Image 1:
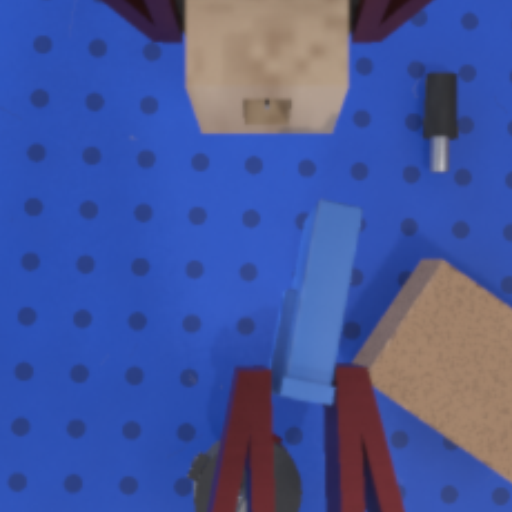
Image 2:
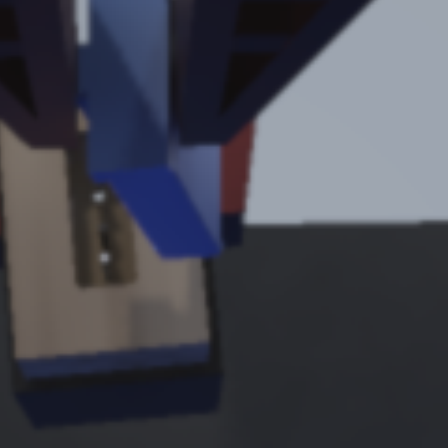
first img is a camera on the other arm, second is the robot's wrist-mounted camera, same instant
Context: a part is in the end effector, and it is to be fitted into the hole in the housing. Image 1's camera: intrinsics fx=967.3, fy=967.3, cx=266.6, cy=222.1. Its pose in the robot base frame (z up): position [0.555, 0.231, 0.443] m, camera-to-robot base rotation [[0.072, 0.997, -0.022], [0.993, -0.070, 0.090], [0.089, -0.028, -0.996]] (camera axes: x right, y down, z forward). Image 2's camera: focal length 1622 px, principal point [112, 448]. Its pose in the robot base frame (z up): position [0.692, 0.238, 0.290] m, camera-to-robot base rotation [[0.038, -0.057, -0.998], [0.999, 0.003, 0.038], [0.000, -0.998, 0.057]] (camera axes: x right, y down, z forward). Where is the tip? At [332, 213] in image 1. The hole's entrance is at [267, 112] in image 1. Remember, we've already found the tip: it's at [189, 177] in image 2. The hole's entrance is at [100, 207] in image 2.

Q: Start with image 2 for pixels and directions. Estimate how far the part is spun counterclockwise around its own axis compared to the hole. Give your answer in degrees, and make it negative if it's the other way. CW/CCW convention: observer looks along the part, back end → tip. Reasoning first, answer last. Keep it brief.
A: Across its tip, its midline runs from [158, 180] to [220, 174]
Matched to the hole, that would run from [158, 182] to [220, 172]
So it's rolled about 4° clockwise
=> -4

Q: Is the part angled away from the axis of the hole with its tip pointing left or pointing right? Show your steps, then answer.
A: Tip at [189, 177]
20 mm back along its center line: [138, 83]
If it were straight, that would be at [191, 98]
The difference has a component of 51.1 px left
At about 13.27 px/mm, that's 51.1 / 13.27 = 3.9 mm
Its back end leans asin(3.9 / 20) = 11° that way, so its tip points right
=> Right

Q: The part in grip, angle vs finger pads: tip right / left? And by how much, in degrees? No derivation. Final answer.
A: Right, 13°

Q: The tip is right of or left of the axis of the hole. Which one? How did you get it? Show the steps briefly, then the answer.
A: Tip at [189, 177], hole at [100, 207]
Gap along the axis ≈ 12.7 mm
Pushed straight in, it lands at [188, 216]
Its miss has a component of 87.7 px right
Scale that way ≈ 10.49 px/mm
Offset = 87.7 / 10.49 = 8.4 mm
=> Right

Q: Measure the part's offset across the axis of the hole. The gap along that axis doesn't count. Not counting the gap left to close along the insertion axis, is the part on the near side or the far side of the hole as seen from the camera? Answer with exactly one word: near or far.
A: near

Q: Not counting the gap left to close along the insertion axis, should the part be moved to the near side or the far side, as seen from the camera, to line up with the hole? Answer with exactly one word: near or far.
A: far

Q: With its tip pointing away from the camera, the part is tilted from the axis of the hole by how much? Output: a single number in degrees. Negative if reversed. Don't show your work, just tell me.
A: -5

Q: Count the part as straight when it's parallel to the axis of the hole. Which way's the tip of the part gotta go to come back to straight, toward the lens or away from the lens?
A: Away
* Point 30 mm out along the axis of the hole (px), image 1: [267, 351]
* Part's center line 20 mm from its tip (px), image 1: [303, 370]
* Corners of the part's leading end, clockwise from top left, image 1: [319, 197], [364, 207], [344, 228], [304, 219]
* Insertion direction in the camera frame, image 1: [0.00, -0.99, 0.10]
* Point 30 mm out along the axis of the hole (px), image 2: [81, 100]
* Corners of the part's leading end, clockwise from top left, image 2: [157, 100], [219, 93], [222, 256], [159, 261]
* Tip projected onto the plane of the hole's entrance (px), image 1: [332, 115]

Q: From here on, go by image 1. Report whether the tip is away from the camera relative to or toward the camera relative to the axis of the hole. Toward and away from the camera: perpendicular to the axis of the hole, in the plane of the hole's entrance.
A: Away

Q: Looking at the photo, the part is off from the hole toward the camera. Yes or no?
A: No

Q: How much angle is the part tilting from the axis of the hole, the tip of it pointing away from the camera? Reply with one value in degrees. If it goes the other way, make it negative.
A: 5

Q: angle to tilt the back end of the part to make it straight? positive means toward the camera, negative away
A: -5°

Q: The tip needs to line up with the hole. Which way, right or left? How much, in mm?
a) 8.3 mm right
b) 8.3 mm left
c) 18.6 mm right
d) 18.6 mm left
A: b

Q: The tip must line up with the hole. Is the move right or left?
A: Left
